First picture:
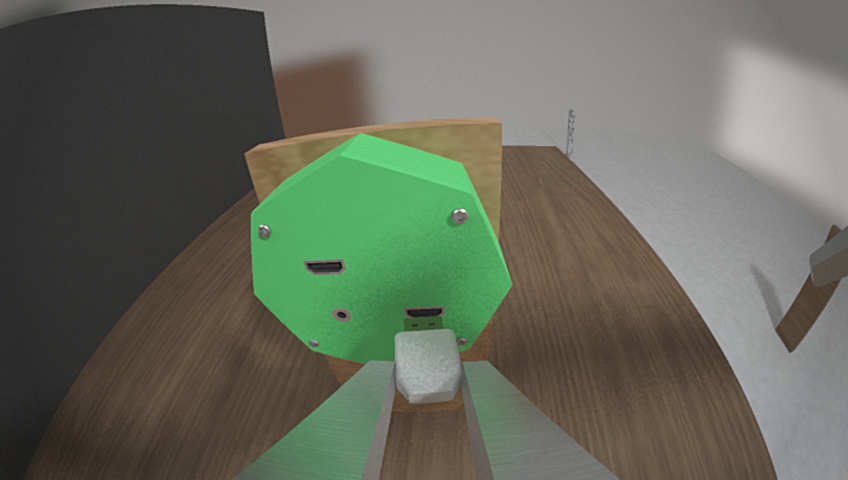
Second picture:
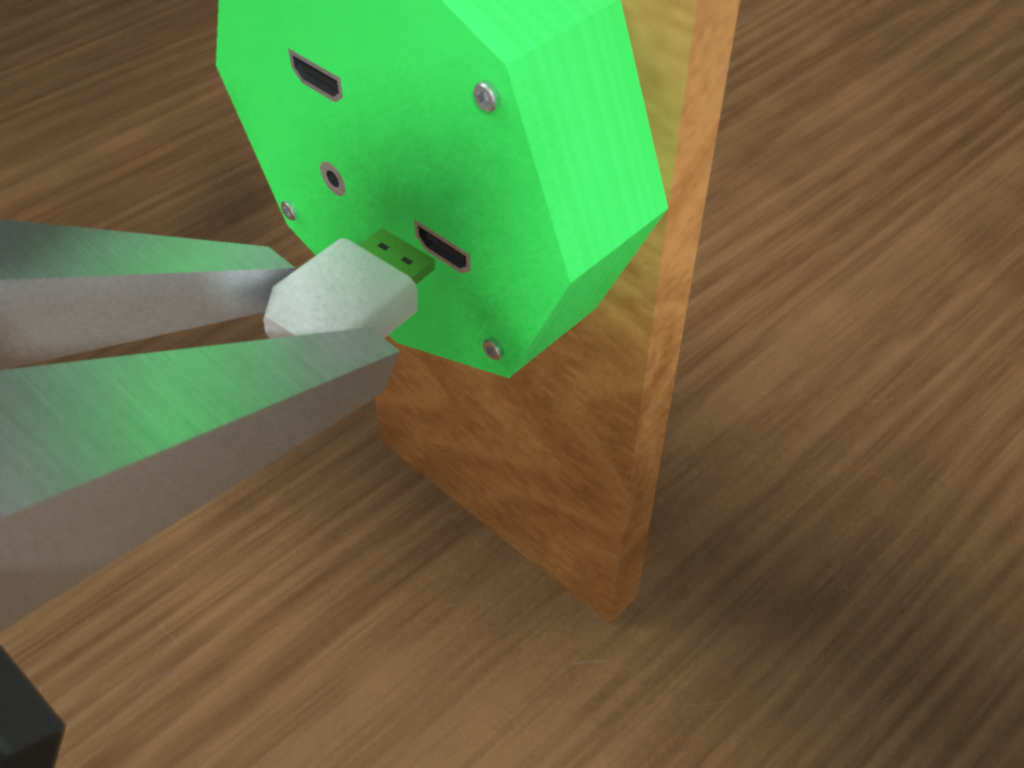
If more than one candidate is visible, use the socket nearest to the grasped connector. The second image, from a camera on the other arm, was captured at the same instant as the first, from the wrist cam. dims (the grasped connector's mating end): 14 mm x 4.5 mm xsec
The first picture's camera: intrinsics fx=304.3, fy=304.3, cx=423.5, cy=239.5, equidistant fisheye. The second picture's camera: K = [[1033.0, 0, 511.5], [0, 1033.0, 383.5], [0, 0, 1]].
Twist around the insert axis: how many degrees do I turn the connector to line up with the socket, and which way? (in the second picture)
4.3°, counterclockwise
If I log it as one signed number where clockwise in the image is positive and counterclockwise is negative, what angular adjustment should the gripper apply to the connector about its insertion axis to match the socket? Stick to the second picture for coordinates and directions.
-4.3°
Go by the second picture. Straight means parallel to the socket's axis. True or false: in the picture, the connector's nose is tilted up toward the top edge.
True
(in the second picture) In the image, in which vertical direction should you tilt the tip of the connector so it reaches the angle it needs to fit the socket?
Down
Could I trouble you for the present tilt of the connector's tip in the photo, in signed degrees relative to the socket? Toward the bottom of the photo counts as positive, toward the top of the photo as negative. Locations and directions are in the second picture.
-3.2°
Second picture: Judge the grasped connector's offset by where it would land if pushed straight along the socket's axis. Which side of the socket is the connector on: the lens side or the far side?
the lens side
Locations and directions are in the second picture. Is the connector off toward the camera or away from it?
toward
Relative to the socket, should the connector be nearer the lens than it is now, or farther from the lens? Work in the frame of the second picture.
Farther
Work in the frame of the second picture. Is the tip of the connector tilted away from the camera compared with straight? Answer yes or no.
yes
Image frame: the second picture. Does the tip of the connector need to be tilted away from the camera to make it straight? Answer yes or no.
no
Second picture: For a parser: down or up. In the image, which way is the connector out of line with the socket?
up
